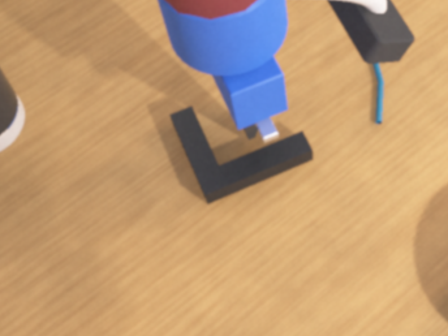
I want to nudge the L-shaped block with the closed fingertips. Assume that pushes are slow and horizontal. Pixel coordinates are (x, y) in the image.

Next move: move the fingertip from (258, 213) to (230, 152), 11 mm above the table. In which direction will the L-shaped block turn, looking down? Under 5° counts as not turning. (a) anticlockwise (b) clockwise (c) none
c
